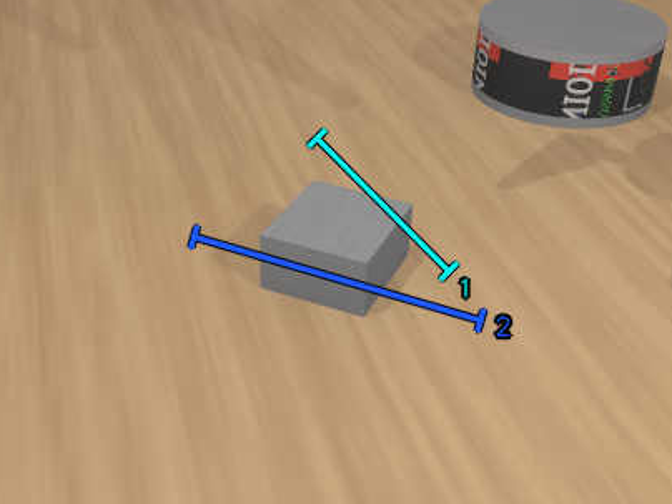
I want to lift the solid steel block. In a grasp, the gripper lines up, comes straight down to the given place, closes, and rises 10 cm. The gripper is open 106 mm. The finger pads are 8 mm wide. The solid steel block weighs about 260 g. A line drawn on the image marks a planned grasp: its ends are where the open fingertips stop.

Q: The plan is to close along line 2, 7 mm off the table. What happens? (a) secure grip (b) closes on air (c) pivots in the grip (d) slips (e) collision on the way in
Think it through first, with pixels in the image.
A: Open fingertips: (194, 236) and (480, 320)
Way in: clear.
The fingers overlap it by 15 mm from their tips.
Width at the pads: 37 mm
Once gripped, the pads press on it head-on.
Weight: about 260 g
Center of mass: (337, 245), 13 mm horizontally from the middle of where it's gripped
The pads can hold that.
Answer: a
